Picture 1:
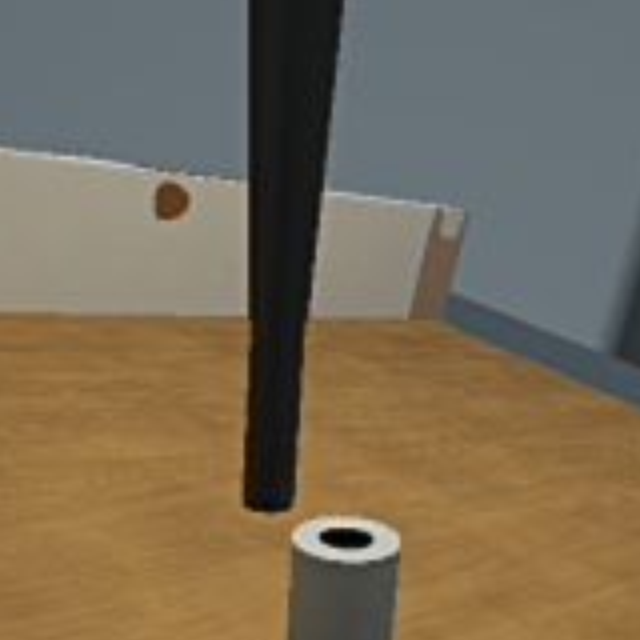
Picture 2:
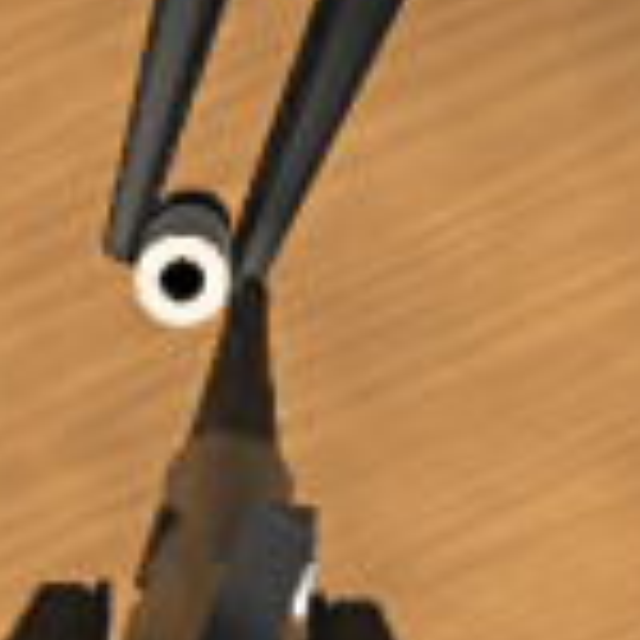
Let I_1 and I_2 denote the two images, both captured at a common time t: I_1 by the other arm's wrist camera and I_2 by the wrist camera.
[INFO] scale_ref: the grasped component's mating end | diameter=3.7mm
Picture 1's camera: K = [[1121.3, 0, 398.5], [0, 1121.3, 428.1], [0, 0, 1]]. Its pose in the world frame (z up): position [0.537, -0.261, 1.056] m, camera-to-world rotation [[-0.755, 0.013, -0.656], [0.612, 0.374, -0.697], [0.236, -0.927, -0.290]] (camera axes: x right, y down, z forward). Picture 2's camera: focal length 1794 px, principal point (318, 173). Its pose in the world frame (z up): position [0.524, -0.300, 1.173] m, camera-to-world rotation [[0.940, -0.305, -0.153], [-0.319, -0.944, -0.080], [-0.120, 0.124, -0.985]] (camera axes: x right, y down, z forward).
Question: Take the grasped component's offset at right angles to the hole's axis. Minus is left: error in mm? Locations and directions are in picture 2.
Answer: 5.8 mm
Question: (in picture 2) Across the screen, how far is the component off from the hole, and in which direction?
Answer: 5.8 mm to the right
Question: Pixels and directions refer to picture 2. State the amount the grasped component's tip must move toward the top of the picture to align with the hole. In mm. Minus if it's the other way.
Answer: 0.8
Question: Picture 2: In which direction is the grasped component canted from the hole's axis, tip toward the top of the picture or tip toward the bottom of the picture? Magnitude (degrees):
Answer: up, 4 degrees
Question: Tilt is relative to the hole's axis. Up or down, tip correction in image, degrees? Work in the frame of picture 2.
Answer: Down 4°
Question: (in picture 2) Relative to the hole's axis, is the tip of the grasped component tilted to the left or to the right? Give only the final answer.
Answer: right
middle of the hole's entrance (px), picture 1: (346, 538)
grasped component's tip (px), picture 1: (267, 505)
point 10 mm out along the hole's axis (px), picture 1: (355, 406)
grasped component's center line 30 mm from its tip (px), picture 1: (292, 60)
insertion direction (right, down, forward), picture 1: [-0.08, 0.95, 0.31]
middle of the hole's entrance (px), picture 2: (181, 280)
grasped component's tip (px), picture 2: (248, 295)
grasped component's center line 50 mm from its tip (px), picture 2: (221, 557)
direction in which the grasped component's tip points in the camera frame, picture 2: [-0.01, -0.24, 0.97]
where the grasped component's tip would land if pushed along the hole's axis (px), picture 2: (248, 288)
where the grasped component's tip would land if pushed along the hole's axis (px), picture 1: (266, 539)
